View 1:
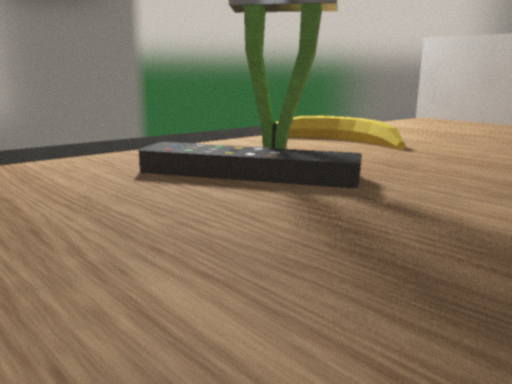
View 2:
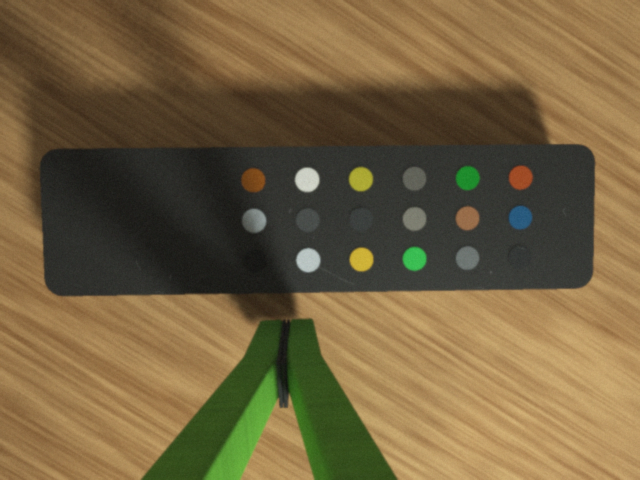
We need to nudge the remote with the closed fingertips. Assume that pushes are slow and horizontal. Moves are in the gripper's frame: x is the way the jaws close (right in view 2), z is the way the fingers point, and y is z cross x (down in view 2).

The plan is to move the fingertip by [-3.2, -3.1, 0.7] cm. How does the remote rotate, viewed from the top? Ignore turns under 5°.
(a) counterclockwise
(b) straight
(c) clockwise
c
